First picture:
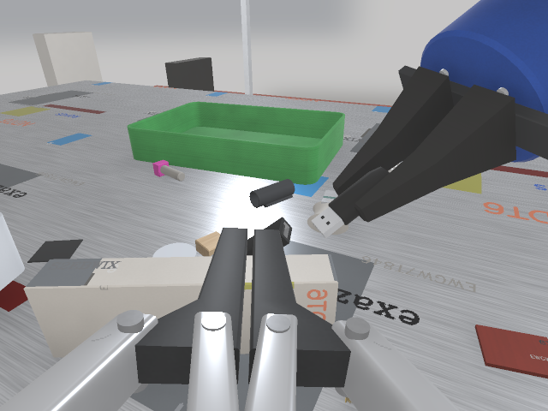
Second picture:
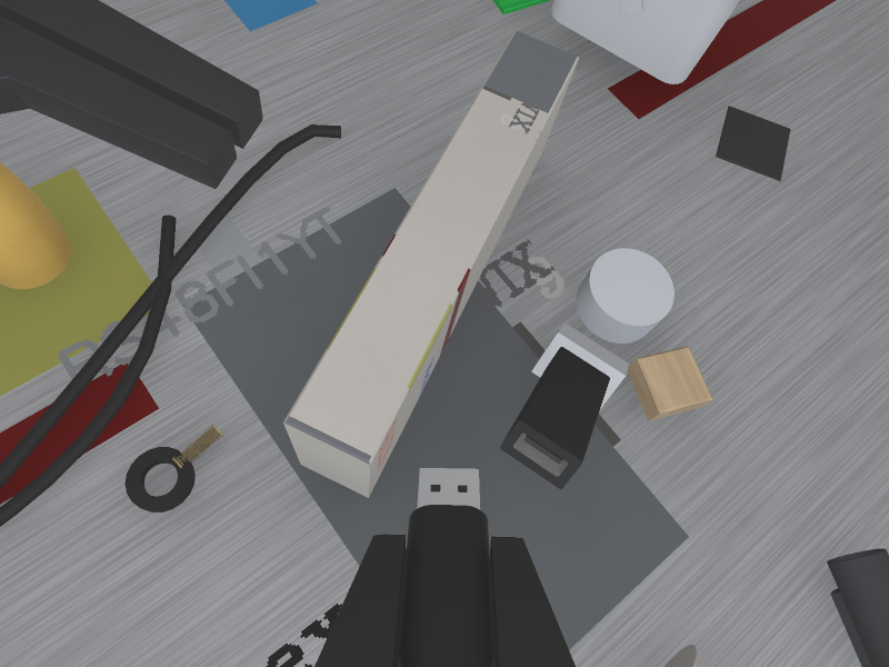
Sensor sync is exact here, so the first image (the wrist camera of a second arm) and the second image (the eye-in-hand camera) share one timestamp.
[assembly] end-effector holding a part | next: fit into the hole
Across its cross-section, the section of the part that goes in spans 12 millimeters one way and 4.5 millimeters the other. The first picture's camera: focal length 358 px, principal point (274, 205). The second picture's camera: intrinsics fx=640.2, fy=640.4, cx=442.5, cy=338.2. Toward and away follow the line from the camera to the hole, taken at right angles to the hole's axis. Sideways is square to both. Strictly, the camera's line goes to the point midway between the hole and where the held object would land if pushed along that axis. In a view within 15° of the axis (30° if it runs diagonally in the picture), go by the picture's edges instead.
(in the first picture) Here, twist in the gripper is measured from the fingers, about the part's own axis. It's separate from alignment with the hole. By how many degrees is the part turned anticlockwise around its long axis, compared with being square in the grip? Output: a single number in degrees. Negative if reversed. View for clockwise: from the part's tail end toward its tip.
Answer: 0
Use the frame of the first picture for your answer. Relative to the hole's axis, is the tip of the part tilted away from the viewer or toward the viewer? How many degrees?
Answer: Toward, 22°
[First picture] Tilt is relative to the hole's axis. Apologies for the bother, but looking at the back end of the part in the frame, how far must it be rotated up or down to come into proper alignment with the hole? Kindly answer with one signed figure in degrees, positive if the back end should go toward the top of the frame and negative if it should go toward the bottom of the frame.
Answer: -7°
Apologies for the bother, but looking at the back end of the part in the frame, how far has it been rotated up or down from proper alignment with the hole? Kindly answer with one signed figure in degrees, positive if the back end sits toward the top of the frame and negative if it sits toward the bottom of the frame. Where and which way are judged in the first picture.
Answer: +7°
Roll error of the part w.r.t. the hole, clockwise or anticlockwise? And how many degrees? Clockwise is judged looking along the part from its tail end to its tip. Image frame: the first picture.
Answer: Anticlockwise, 25°
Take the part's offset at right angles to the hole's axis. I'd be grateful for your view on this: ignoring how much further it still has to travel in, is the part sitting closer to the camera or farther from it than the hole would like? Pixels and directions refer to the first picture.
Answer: closer
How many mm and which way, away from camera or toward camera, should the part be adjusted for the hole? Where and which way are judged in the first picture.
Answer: 11.9 mm away from the camera.
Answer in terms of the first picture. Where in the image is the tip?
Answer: (318, 229)
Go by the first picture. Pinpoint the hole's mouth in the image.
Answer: (285, 229)
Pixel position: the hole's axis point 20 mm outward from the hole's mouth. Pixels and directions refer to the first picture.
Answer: (314, 211)
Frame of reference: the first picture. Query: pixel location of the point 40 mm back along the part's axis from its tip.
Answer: (379, 180)
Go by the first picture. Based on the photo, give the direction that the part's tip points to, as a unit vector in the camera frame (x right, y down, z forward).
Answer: [-0.78, 0.62, 0.01]
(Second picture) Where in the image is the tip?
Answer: (449, 475)
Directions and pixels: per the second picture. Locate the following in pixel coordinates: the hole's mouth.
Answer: (540, 455)
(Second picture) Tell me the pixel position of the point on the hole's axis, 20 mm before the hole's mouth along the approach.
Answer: (518, 503)
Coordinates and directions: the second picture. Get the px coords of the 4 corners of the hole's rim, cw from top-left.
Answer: (522, 432), (568, 463), (557, 477), (512, 446)
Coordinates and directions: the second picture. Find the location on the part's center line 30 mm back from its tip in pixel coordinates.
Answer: (447, 607)
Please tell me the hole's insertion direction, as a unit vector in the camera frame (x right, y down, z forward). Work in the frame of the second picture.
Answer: [0.36, -0.33, 0.87]
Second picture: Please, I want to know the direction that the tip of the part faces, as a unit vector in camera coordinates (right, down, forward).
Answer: [0.02, -0.55, 0.83]
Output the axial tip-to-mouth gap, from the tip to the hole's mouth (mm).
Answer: 20.8 mm
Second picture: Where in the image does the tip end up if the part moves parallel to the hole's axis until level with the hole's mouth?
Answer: (480, 429)
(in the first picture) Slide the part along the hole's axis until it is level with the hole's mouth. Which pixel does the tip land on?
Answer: (286, 248)
